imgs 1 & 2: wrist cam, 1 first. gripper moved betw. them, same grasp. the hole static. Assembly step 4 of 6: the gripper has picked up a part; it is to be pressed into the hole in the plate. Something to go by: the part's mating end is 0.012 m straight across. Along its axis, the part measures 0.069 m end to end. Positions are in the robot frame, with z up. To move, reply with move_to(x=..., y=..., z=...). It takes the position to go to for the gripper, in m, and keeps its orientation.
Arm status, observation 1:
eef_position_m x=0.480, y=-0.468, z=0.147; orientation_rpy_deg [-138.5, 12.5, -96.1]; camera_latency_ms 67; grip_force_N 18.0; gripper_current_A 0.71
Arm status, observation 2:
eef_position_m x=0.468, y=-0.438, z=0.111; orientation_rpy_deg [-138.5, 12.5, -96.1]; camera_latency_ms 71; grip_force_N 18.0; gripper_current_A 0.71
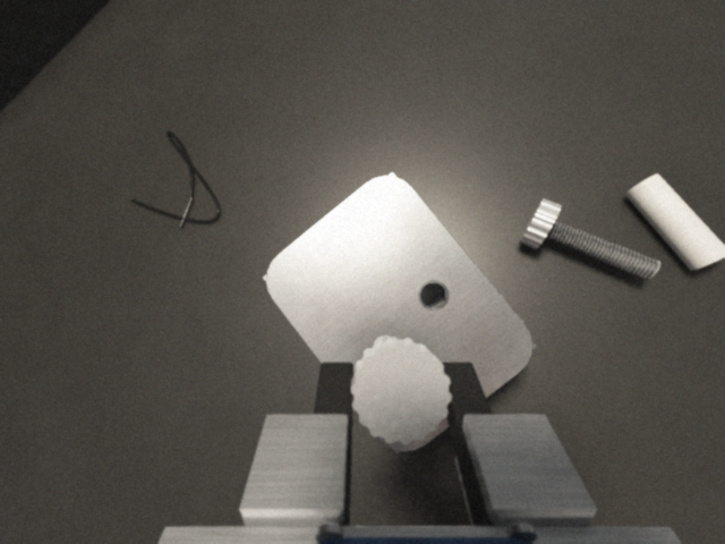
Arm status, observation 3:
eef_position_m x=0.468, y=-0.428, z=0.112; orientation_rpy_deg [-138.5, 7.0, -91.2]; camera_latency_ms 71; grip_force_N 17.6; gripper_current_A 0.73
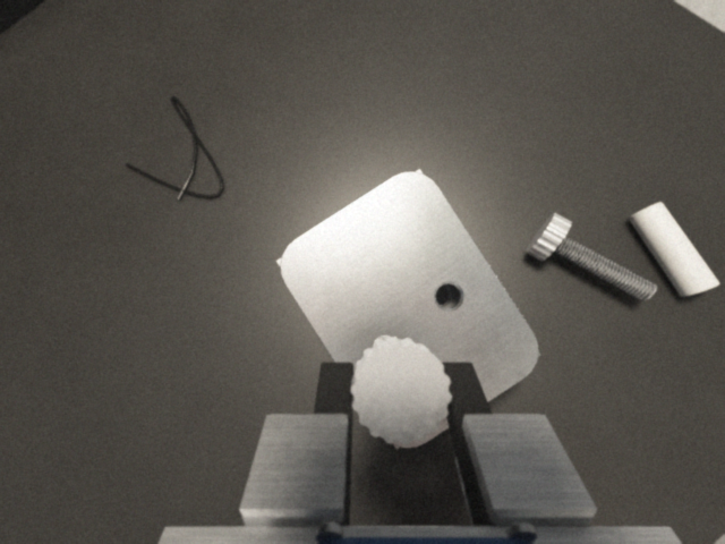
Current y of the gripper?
-0.428

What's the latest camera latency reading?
71 ms
